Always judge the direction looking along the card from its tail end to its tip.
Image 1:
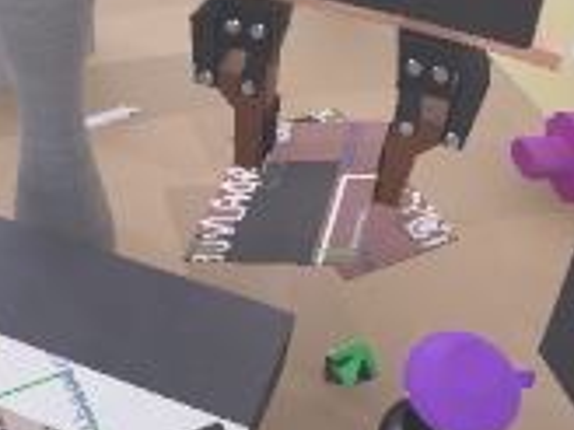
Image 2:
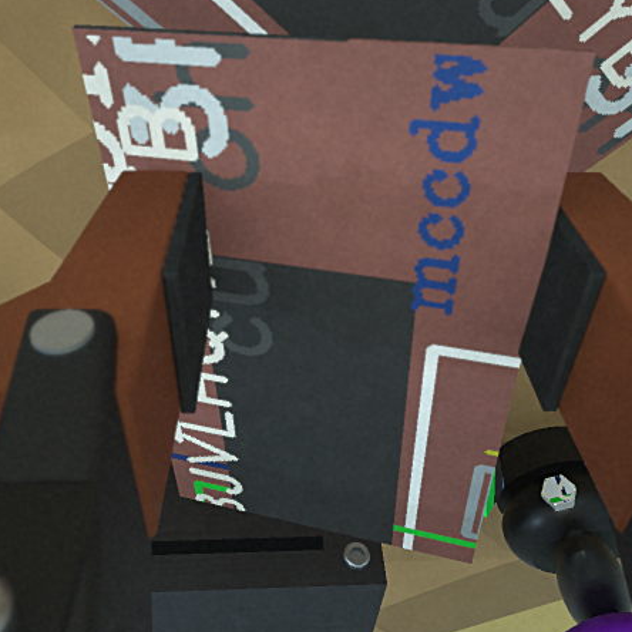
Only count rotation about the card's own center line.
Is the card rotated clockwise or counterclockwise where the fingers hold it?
clockwise
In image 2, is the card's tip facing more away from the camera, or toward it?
away
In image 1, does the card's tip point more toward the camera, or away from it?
toward
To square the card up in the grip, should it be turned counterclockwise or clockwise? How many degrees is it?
16° counterclockwise
